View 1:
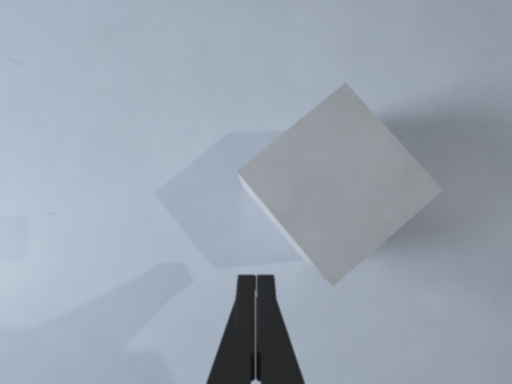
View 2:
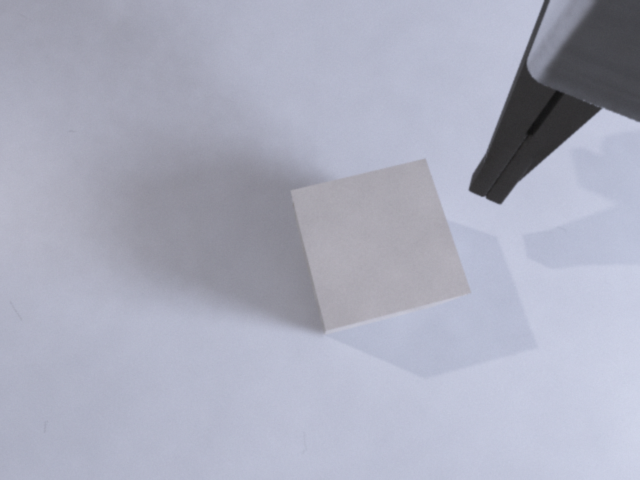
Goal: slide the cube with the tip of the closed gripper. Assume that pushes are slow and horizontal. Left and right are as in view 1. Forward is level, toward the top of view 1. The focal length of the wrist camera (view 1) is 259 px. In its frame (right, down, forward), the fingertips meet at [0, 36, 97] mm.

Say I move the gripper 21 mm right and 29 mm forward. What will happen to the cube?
It slides along with almost no turn.

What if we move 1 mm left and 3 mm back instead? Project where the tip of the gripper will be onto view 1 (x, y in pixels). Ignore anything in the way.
[252, 295]

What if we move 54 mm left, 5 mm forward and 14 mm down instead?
[131, 265]
